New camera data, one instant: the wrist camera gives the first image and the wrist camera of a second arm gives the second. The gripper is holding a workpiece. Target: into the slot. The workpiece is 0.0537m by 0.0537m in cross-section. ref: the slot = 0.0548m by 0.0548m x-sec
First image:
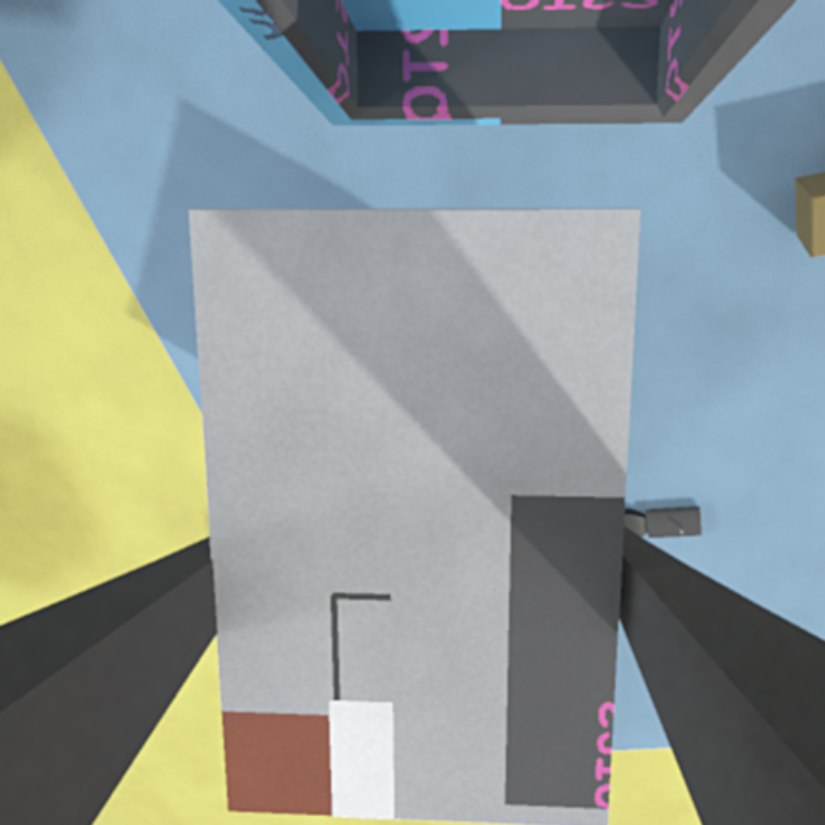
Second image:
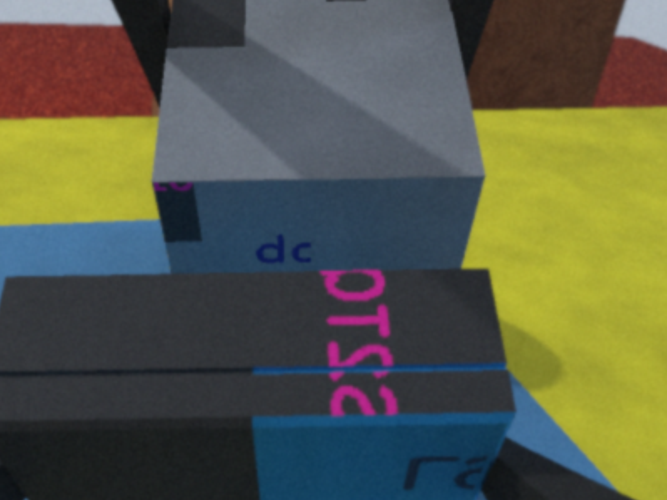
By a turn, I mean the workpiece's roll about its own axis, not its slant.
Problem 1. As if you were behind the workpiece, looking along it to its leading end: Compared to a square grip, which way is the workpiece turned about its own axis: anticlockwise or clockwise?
Anticlockwise
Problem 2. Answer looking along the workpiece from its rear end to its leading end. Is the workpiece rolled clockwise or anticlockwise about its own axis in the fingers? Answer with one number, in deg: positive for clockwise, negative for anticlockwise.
-3
